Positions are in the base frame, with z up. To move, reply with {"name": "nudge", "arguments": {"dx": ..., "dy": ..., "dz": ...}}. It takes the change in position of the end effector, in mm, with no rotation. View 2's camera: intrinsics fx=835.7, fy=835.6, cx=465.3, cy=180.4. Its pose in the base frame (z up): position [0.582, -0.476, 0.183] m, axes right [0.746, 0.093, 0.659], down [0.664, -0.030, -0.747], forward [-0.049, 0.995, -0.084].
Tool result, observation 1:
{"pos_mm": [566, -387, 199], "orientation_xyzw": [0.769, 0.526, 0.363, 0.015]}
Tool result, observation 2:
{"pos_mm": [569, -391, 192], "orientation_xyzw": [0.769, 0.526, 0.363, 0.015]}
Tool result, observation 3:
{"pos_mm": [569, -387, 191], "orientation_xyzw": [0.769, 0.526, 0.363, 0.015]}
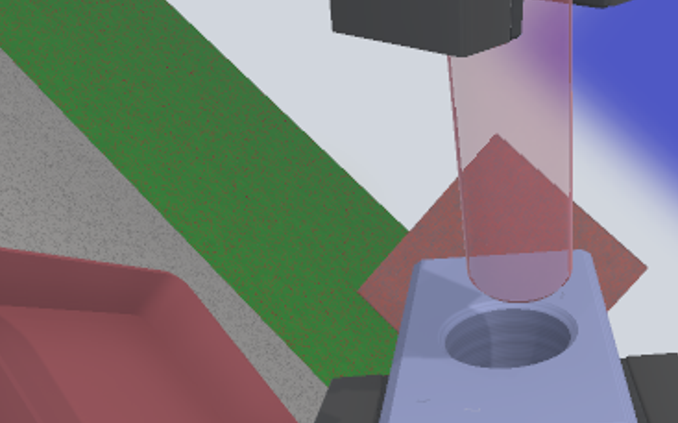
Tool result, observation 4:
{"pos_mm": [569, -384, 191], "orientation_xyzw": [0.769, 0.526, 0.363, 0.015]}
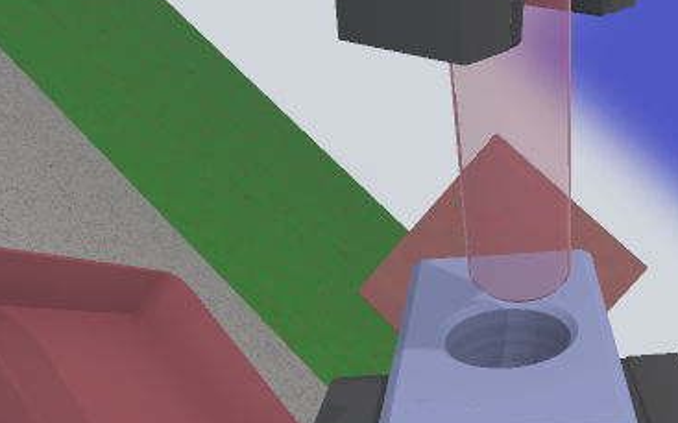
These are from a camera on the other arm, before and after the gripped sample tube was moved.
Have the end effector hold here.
{"name": "nudge", "arguments": {"dx": 0, "dy": 0, "dz": 0}}
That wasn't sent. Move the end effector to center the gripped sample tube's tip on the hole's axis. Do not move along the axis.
{"name": "nudge", "arguments": {"dx": -2, "dy": 1, "dz": -2}}
